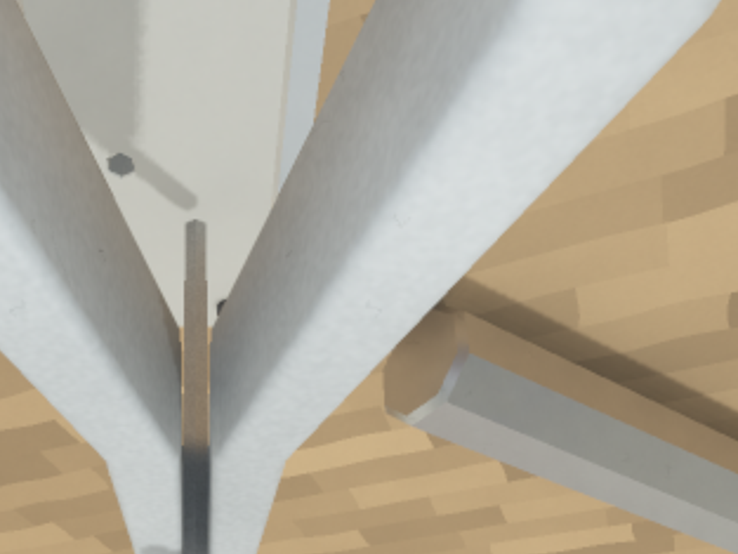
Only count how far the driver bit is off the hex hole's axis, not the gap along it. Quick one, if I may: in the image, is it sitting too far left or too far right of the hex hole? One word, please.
right
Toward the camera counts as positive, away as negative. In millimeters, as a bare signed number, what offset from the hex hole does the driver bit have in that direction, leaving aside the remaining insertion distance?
-6
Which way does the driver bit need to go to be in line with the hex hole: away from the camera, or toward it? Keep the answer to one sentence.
It needs to go toward the camera.
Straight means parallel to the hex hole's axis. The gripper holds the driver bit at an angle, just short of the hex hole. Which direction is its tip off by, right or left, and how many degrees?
Left, 2.1 degrees
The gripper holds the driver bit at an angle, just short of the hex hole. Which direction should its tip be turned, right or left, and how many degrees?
Right, 2.1 degrees
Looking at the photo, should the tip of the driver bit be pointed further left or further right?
It should be pointed further right.
